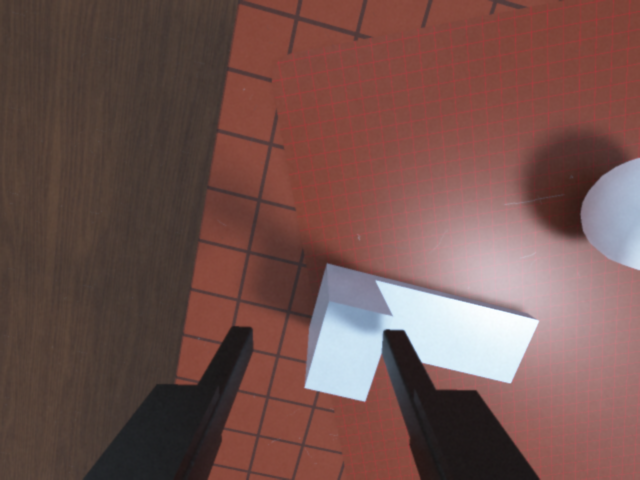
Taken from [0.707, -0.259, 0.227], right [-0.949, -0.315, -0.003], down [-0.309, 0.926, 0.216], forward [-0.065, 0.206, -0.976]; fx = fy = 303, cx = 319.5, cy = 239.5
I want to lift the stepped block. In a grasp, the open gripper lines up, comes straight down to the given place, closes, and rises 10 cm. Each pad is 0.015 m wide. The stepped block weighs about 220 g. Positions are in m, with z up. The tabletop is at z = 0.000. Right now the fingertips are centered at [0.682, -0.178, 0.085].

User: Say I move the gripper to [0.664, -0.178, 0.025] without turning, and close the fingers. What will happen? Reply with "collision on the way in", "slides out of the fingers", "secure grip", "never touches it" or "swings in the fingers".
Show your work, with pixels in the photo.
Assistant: Open fingertips: [295, 301] and [389, 303]
Their height above the table: 0.025 m
Way in: clear.
The fingers overlap it by 0.047 m from their tips.
Width at the pads: 0.040 m
Once gripped, the pads press on it about 10° from head-on.
Weight: about 220 g
Center of mass: [384, 325], 0.034 m horizontally from the middle of where it's gripped
The pads can hold that.
Answer: secure grip
